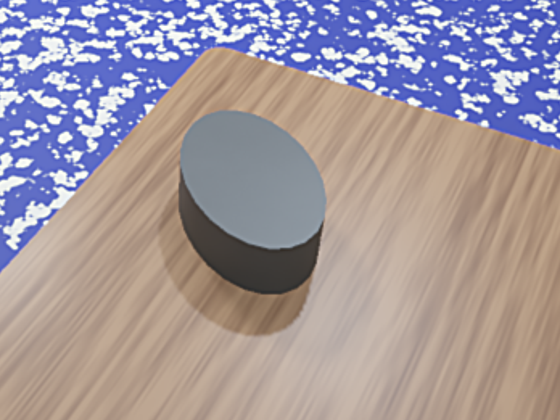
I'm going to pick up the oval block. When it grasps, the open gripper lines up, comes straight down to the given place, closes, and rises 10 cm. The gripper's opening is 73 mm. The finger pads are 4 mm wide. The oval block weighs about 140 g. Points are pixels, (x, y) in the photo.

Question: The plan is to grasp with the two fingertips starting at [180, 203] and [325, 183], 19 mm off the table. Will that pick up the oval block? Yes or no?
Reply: Yes
